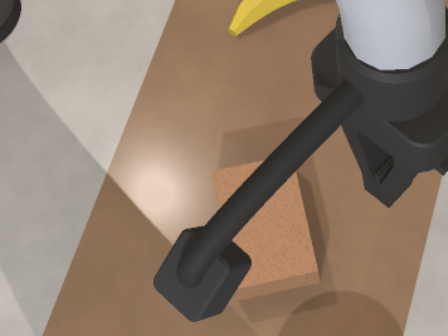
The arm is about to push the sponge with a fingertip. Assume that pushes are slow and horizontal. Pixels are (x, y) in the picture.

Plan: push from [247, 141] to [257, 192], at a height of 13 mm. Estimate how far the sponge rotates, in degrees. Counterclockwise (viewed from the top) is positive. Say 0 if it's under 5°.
0
